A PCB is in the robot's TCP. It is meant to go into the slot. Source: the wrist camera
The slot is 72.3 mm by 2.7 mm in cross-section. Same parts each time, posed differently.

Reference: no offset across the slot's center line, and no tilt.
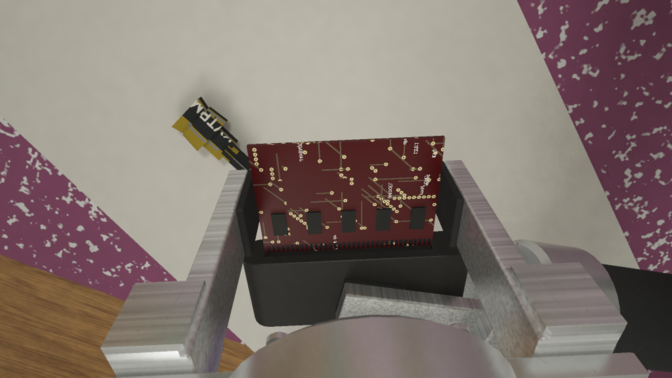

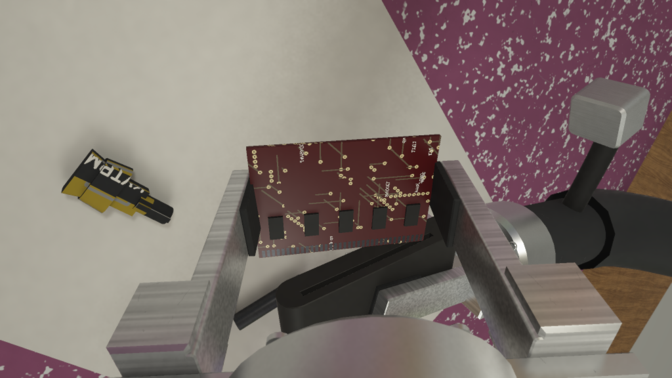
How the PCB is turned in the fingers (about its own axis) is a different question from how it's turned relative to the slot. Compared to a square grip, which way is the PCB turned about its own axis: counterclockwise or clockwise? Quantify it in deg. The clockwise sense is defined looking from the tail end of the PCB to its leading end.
counterclockwise, 8 deg
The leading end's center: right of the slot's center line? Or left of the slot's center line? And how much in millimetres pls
left, 12.7 mm

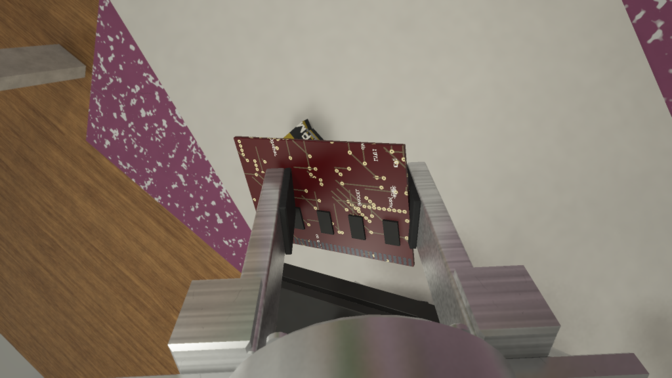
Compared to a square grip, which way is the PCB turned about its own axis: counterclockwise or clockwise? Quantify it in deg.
clockwise, 28 deg
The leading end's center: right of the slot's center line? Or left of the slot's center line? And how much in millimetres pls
left, 2.5 mm

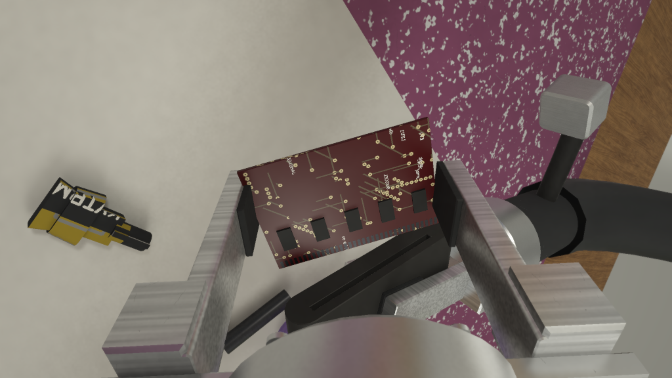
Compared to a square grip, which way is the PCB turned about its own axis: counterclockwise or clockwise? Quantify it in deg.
counterclockwise, 8 deg
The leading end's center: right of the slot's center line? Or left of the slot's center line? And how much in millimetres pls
left, 7.7 mm

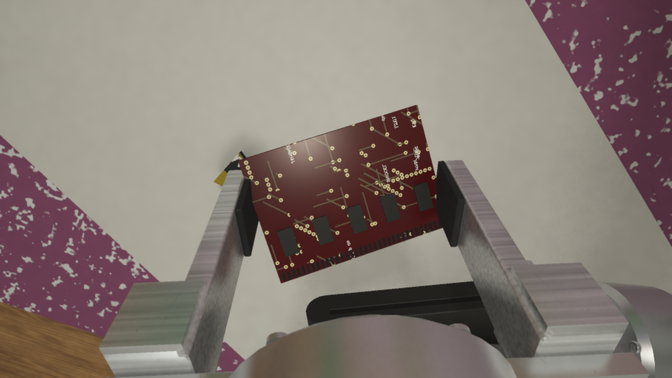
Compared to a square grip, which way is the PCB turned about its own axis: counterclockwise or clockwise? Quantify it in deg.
counterclockwise, 8 deg
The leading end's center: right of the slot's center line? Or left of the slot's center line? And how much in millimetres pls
left, 19.2 mm

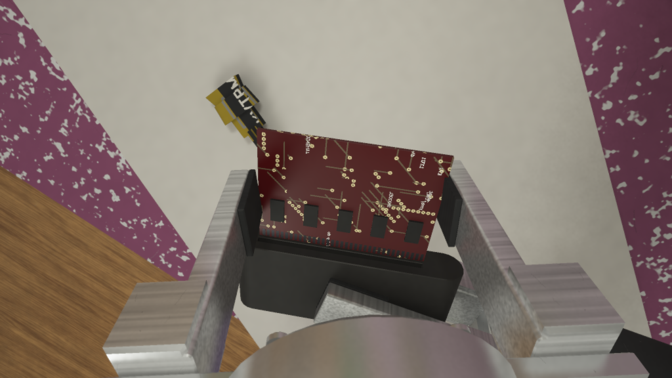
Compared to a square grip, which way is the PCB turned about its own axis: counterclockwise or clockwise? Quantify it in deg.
clockwise, 10 deg
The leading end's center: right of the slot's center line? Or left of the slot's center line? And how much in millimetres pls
right, 0.4 mm

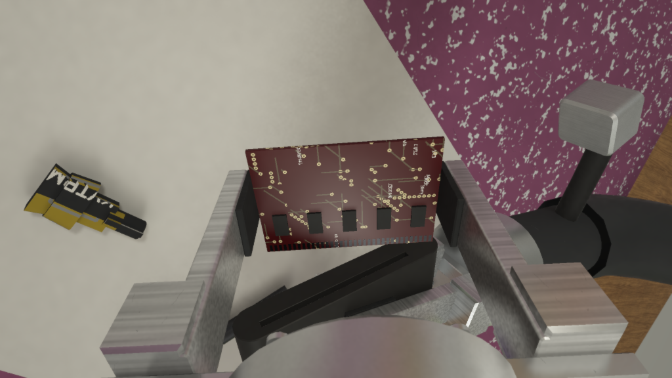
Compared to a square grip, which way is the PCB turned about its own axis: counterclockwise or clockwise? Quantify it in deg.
0 deg
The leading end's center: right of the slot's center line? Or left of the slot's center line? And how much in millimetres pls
right, 4.9 mm

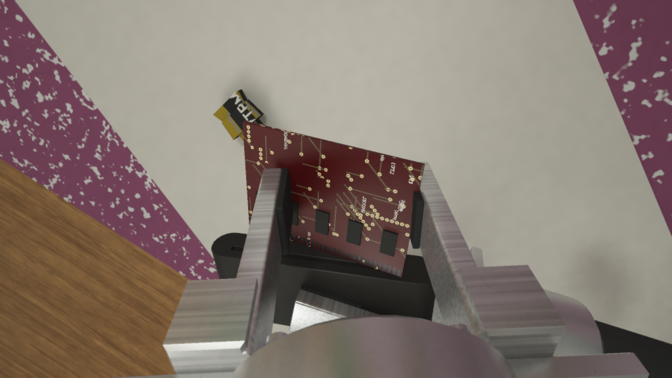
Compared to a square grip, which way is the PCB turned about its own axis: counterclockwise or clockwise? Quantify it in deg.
clockwise, 25 deg
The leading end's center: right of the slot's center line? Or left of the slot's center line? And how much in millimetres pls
right, 5.5 mm
